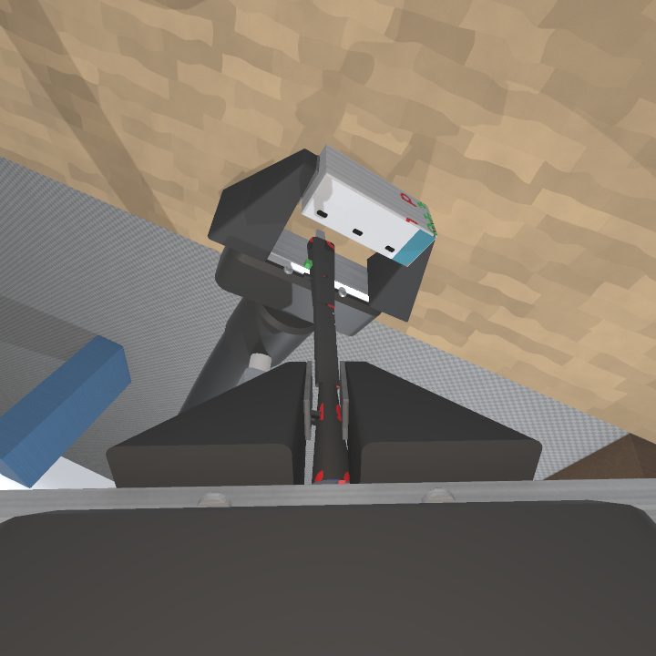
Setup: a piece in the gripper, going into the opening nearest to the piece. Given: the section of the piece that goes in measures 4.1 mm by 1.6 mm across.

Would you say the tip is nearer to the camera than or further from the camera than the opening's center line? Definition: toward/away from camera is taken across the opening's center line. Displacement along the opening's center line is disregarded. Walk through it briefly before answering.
Tip at (320, 231), opening at (322, 214)
Gap along the axis ≈ 4.1 mm
Pushed straight in, it lands at (320, 226)
Its miss has a component of 12.2 px further from the camera
Scale that way ≈ 1.99 px/mm
Offset = 12.2 / 1.99 = 6.1 mm
So: further
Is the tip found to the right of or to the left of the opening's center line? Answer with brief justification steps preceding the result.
Tip at (320, 231), opening at (322, 214)
Gap along the axis ≈ 4.1 mm
Pushed straight in, it lands at (320, 226)
Its miss has a component of 2.0 px to the left
Scale that way ≈ 2.32 px/mm
Offset = 2.0 / 2.32 = 0.9 mm
So: left
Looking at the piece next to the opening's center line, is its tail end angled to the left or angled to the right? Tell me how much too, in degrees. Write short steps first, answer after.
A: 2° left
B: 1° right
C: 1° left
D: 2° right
Tip at (320, 231)
50 mm back along its center line: (324, 321)
If it were straight, that would be at (319, 320)
The difference has a component of 4.7 px to the right
At about 2.92 px/mm, that's 4.7 / 2.92 = 1.6 mm
Its tail end leans asin(1.6 / 50) = 2° that way, so its tip points to the left
So: D
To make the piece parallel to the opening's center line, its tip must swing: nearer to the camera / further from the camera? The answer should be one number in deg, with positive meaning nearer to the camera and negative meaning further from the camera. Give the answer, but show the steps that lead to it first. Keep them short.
Tip at (320, 231)
50 mm back along its center line: (324, 321)
If it were straight, that would be at (319, 320)
The difference has a component of 1.6 px further from the camera
At about 1.89 px/mm, that's 1.6 / 1.89 = 0.8 mm
Its tail end leans asin(0.8 / 50) = 1° that way, so its tip points nearer to the camera
So: -1
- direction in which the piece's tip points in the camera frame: [-0.05, -0.78, 0.63]
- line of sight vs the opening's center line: 33°
